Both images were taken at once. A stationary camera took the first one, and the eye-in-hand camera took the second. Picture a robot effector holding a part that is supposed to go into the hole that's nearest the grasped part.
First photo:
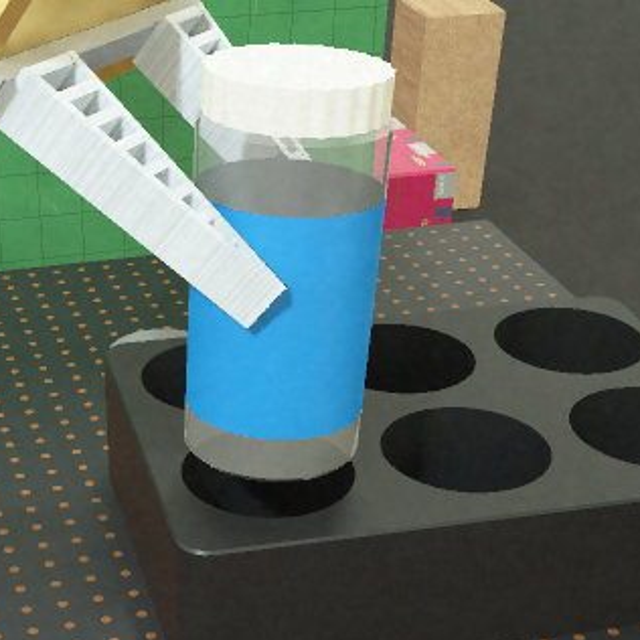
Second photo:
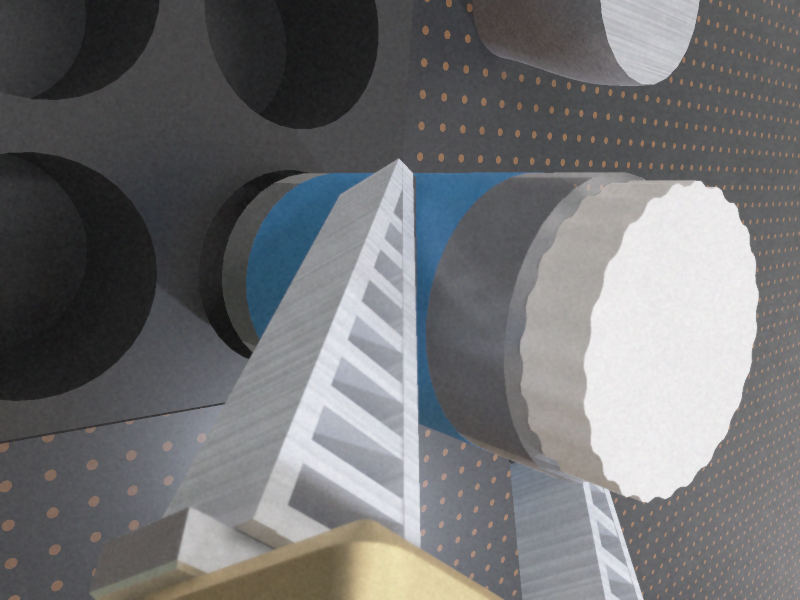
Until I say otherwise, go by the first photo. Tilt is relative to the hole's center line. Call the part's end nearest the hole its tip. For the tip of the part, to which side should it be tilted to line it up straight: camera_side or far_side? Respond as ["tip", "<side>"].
["tip", "far_side"]
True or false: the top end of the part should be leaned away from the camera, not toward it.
False
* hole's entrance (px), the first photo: [268, 470]
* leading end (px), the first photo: [270, 443]
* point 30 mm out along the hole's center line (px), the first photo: [271, 388]
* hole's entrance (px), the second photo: [289, 269]
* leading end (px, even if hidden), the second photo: [309, 273]
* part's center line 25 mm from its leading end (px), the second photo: [361, 282]
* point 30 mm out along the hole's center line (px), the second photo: [352, 284]
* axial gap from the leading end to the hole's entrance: 10.2 mm
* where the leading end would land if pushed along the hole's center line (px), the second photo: [289, 268]
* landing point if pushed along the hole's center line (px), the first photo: [269, 471]
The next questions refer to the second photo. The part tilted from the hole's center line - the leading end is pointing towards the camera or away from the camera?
away
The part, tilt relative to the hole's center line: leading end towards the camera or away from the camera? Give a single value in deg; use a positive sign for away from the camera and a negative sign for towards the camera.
+3
